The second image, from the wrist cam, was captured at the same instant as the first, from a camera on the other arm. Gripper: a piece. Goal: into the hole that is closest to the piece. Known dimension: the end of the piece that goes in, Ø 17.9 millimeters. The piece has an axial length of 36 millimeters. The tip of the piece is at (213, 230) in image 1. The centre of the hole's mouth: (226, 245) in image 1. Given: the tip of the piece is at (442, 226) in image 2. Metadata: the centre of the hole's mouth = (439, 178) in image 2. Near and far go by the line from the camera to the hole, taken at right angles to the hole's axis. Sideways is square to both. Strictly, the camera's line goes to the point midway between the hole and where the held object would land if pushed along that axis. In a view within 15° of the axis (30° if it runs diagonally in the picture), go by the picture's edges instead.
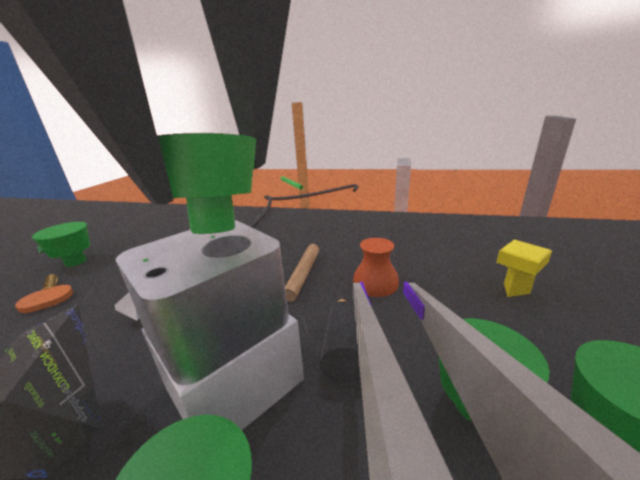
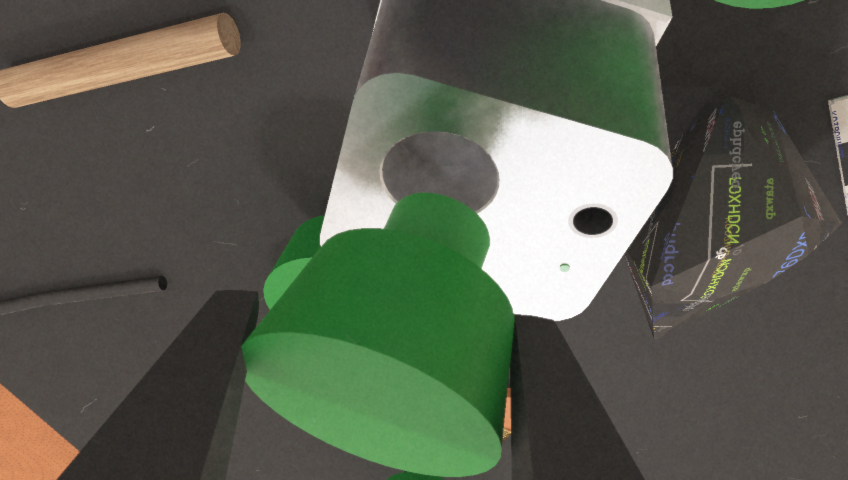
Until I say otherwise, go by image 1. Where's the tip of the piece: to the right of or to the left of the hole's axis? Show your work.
Tip at (213, 230), hole at (226, 245)
Gap along the axis ≈ 6.7 mm
Pushed straight in, it lands at (217, 244)
Its miss has a component of 9.3 px to the left
Scale that way ≈ 2.45 px/mm
Offset = 9.3 / 2.45 = 3.8 mm
So: Left

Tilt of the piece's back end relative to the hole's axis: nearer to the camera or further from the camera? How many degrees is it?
13 degrees further

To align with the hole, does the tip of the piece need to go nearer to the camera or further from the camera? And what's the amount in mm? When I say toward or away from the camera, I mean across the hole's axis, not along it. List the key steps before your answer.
Image 1: tip at (213, 230), hole at (226, 245)
Image 2: tip at (442, 226), hole at (439, 178)
Let g be the gap along the axis, d the offset away from image 1's camera, and s the offset to the right in image 1
s ≈ -3.8 mm
In image 1 it looks 7.4 mm out along the axis: 0.91 g + 0.42 d + 0.01 s = 7.4
In image 2 it looks 1.7 mm across the axis (right is positive): -0.51 d - 0.86 s = 1.7
Solving: g = 6.8 mm, d = 3.1 mm
So: 3.1 mm nearer

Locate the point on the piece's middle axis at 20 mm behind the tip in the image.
(207, 182)

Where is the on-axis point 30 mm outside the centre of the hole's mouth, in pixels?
(211, 176)

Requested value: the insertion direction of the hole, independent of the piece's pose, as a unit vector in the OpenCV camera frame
[0.05, 0.90, 0.44]

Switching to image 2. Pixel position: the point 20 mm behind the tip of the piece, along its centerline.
(402, 321)

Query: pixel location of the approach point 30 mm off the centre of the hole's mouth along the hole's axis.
(418, 314)

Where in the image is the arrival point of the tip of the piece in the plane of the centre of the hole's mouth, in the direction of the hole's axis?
(445, 199)
